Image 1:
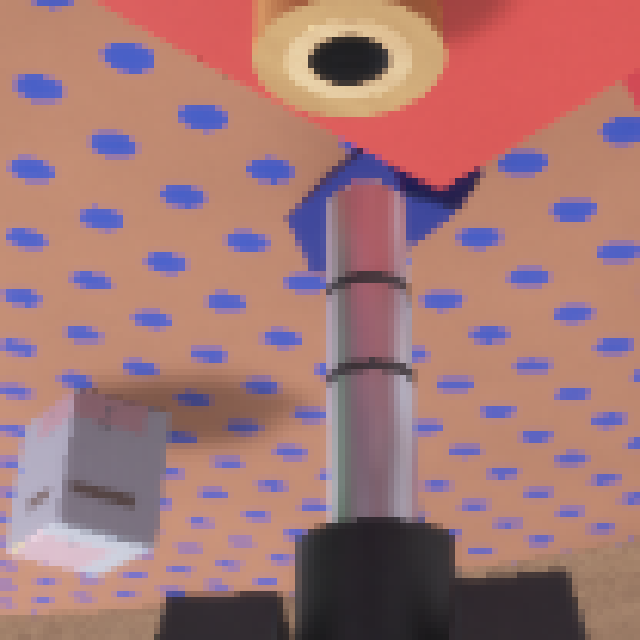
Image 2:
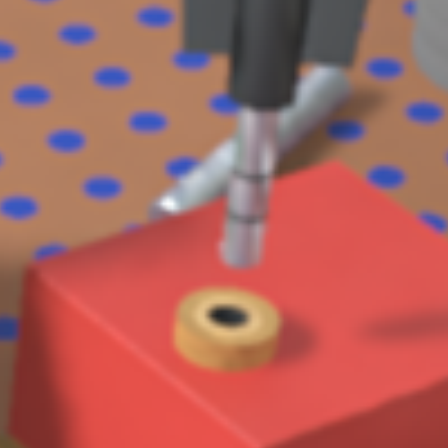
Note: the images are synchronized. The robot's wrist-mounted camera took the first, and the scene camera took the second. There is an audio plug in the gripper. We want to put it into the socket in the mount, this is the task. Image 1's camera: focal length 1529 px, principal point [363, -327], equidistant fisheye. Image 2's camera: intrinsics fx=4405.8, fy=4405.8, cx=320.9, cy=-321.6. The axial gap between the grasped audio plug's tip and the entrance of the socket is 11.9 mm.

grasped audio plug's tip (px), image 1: [365, 195]
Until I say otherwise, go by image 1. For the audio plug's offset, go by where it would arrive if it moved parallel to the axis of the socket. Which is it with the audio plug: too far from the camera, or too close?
Too far from the camera, 2.8 mm.
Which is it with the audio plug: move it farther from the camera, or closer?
Move it closer to the camera, 2.8 mm.
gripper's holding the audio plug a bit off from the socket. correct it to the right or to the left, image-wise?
to the left
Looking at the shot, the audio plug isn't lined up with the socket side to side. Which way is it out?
Right
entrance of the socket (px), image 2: [228, 316]
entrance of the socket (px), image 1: [349, 60]
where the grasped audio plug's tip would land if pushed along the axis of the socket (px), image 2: [232, 327]
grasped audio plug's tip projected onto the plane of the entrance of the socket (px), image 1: [362, 80]
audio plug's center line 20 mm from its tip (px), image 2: [254, 150]
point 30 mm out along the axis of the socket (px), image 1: [357, 380]
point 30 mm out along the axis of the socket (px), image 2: [249, 151]
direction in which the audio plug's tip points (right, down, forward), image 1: [-0.02, -0.60, 0.80]
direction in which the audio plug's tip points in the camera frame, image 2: [-0.11, 0.90, 0.41]
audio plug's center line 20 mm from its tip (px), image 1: [371, 419]
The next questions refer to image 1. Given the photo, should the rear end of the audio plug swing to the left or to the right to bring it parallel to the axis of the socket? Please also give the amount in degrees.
0 degrees
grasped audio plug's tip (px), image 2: [241, 262]
